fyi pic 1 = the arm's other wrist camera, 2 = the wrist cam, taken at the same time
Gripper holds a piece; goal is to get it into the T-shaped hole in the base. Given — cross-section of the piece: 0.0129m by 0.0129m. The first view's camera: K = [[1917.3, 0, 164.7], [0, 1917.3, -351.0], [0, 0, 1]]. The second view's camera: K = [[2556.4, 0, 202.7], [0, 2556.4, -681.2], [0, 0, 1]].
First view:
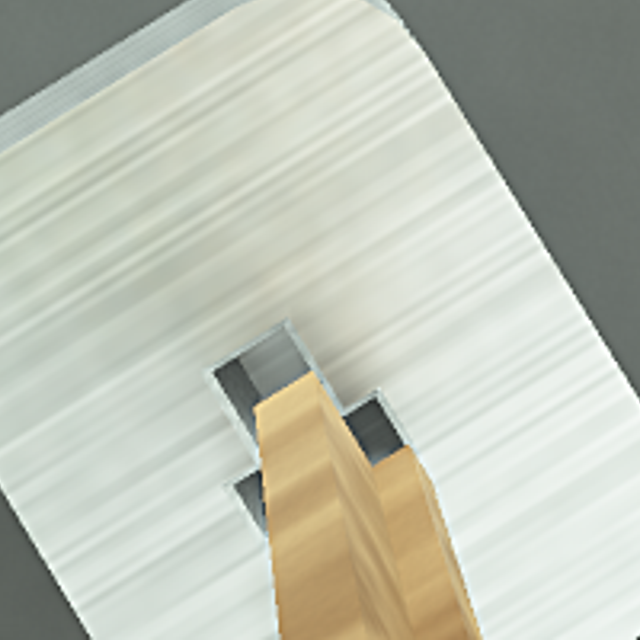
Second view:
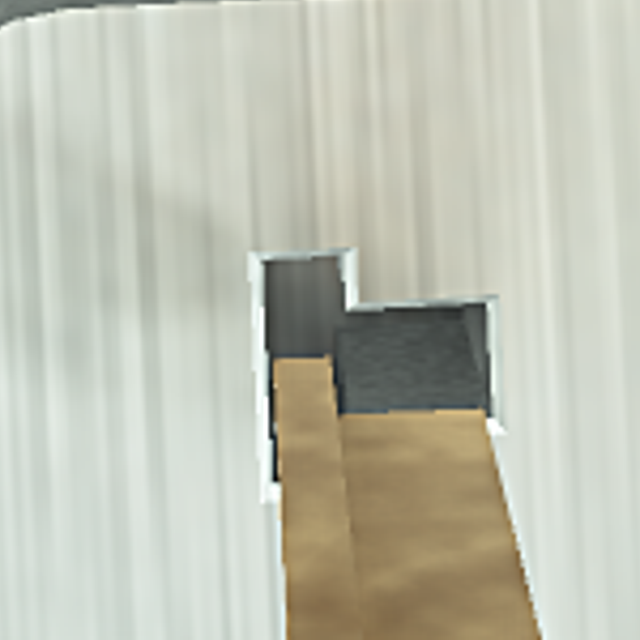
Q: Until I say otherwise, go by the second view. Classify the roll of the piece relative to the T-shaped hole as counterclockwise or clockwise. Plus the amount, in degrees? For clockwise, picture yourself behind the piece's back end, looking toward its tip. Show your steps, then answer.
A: Across its tip, its midline runs from [285, 460] to [476, 451]
Matched to the T-shaped hole, that would run from [285, 460] to [476, 451]
So it's rolled about 0°
Answer: 0°

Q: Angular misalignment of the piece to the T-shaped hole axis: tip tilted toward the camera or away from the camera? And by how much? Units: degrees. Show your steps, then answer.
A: If it were straight, the piece would be seen about 24° from end-on
It's seen about 23° from end-on
Its back end leans 24 - 23 = 1° toward the camera, so its tip points away from the camera
Answer: away, 1°

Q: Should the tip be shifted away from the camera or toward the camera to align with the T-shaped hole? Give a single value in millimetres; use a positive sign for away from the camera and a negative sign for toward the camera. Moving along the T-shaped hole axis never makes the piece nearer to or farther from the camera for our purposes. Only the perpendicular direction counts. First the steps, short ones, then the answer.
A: The second view: tip at [381, 455], T-shaped hole at [379, 370]
The first view: tip at [324, 452], T-shaped hole at [293, 424]
Let g be the gap along the axis, d the offset away from the second view's camera, and s the offset to the right in the second view
s ≈ -1.0 mm
In the second view it looks 4.8 mm out along the axis: 0.38 g + 0.93 d + 0.01 s = 4.8
In the first view it looks 2.5 mm out along the axis: 0.34 g - 0.5 d - 0.8 s = 2.5
Solving: g = 7.9 mm, d = 2.0 mm
Answer: -2.0

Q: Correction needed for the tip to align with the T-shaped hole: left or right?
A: right

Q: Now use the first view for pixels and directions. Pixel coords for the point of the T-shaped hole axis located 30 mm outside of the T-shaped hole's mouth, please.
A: [316, 579]

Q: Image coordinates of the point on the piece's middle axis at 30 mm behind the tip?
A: [358, 632]

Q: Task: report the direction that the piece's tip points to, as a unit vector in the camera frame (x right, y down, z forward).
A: [0.01, 0.02, 1.00]

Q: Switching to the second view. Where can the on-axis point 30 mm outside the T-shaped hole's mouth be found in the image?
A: [426, 594]

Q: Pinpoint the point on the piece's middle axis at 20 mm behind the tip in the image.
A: [404, 613]

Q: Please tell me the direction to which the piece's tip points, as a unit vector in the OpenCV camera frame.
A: [0.01, 0.02, 1.00]

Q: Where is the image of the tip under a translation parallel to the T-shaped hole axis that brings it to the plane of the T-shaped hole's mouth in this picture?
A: [370, 404]

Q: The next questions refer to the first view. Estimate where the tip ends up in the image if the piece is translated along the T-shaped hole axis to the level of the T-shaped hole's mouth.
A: [317, 418]
